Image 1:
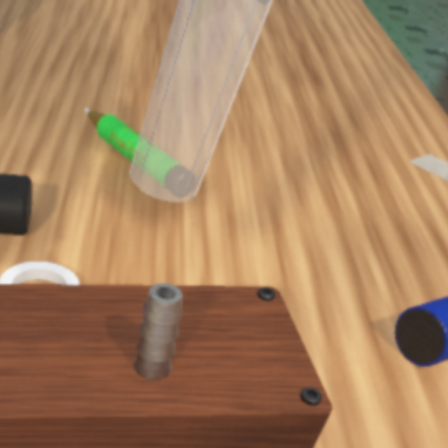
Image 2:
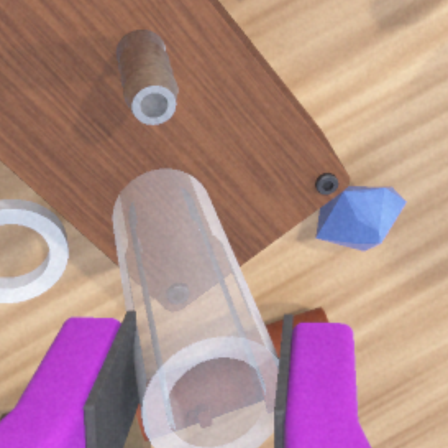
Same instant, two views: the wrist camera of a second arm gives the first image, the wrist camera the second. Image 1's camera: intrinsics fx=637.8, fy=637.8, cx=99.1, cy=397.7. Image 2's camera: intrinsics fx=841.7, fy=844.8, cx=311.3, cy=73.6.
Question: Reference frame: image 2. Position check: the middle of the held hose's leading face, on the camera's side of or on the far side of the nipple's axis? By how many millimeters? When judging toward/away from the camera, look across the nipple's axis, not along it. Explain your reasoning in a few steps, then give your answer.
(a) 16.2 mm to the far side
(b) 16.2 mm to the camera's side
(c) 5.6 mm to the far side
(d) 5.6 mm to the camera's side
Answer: Image 2: leading end at (162,214), nipple at (154,105)
Image 1: leading end at (163,181), nipple at (165,292)
Let g be the gap along the axis, d the offset away from image 2's camera, and s the offset to the right in image 2
s ≈ -2.8 mm
In image 2 it looks 17.4 mm out along the axis: 0.46 g + 0.89 d + 0.02 s = 17.4
In image 1 it looks 24.2 mm out along the axis: 0.81 g + 0.12 d - 0.57 s = 24.2
Solving: g = 27.1 mm, d = 5.6 mm
Answer: c
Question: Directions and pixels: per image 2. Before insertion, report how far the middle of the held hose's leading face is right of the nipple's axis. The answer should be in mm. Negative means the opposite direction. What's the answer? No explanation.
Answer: -2.8
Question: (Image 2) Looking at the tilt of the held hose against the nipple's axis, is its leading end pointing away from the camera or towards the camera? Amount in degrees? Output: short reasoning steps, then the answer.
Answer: If it were straight, the held hose would be seen about 35° from end-on
It's seen about 25° from end-on
Its back end leans 35 - 25 = 10° towards the camera, so its leading end points away from the camera
Answer: 10° away
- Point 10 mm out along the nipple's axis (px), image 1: (172,258)
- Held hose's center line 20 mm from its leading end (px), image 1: (193,94)
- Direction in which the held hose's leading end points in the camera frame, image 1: [-0.22, 0.61, 0.76]
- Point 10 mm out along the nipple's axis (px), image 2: (160,130)
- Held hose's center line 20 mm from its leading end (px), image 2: (179,272)
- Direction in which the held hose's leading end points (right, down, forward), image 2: [-0.28, -0.25, 0.93]
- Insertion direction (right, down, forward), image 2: [-0.27, -0.42, 0.87]
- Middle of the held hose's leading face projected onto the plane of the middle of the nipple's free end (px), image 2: (145,134)
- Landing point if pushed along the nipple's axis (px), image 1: (148,280)
